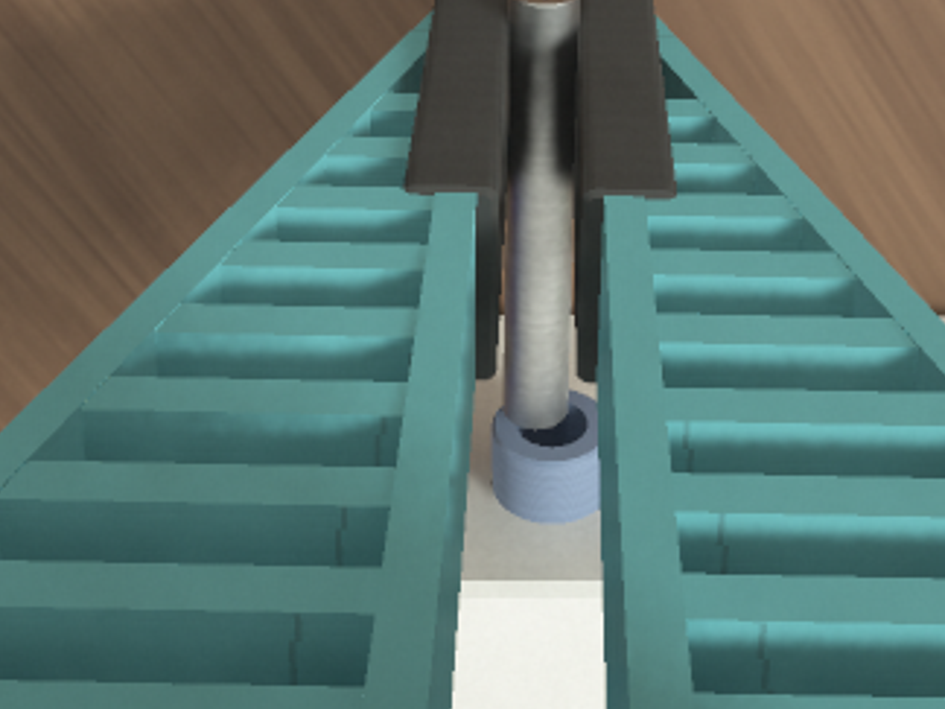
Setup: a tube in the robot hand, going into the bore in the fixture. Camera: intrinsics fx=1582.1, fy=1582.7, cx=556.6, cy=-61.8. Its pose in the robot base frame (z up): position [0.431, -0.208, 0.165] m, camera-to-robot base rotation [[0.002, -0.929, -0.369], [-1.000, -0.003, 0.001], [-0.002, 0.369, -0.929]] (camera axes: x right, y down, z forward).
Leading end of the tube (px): (535, 407)
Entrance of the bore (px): (552, 423)
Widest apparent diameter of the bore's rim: 71 px
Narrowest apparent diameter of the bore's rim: 46 px
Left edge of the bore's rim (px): (516, 423)
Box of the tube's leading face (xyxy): [503, 386, 567, 429]
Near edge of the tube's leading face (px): (535, 429)
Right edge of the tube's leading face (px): (567, 408)
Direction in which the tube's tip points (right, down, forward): [-0.02, 0.92, 0.40]
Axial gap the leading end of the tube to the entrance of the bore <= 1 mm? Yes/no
Yes
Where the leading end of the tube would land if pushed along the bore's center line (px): (535, 409)
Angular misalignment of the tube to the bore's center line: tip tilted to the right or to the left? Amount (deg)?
Left, 1 deg
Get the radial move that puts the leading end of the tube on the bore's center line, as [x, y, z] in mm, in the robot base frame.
[0.0, -1.7, 2.1]
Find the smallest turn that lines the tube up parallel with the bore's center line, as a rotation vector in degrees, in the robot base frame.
[0, 2, 1]
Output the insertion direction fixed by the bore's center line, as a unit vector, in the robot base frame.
[-1.00, 0.00, 0.00]
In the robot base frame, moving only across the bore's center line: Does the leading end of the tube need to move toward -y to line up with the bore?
Yes
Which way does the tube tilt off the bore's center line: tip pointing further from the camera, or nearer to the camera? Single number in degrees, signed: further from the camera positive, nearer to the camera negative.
2
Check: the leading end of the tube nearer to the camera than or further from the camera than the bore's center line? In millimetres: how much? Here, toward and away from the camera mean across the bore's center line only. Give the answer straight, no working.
Further, 2.1 mm
